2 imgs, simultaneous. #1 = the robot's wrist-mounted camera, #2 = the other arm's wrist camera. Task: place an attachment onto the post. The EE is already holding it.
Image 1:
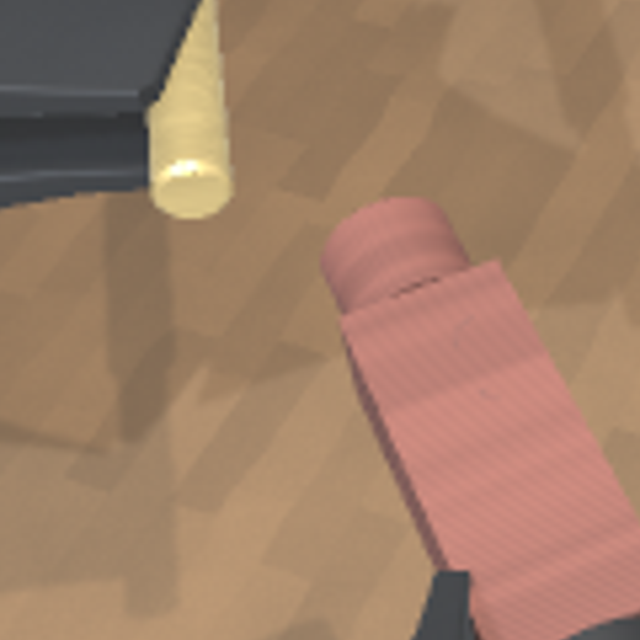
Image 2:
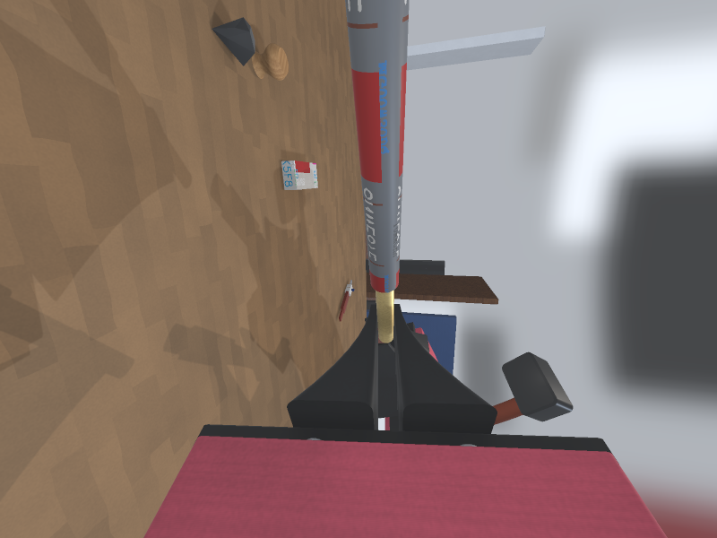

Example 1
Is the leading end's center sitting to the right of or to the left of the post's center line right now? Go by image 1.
right
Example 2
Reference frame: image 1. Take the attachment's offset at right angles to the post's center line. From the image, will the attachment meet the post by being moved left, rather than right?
Yes
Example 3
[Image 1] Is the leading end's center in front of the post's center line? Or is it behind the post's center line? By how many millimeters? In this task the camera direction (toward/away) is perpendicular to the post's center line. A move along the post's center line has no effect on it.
behind, 1.4 mm
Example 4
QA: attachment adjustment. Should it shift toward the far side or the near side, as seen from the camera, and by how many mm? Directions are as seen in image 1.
Near side, 1.4 mm
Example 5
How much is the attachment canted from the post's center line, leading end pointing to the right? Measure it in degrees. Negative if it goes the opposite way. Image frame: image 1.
-13
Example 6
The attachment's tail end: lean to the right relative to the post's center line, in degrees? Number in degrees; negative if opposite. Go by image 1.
13
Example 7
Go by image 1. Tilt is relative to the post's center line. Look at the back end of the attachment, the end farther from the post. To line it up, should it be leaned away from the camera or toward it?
Toward it
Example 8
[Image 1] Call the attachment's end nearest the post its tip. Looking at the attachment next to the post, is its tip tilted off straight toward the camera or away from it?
Its tip is tilted off toward the camera.
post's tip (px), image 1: [192, 195]
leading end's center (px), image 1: [384, 244]
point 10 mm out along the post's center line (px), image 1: [198, 282]
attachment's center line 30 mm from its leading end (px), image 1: [523, 528]
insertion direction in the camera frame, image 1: [-0.15, -0.76, 0.64]
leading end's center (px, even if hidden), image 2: [380, 315]
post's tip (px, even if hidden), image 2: [386, 336]
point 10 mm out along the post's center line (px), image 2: [386, 345]
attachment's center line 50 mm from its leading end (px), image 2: [379, 338]
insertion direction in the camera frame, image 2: [-0.10, -0.64, -0.76]
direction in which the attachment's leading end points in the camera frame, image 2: [-0.07, -0.45, -0.89]
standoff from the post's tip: 6.9 mm
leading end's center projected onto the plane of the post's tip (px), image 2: [380, 308]
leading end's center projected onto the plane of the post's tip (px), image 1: [374, 186]
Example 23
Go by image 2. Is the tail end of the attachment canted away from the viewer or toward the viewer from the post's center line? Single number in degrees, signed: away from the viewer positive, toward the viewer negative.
13
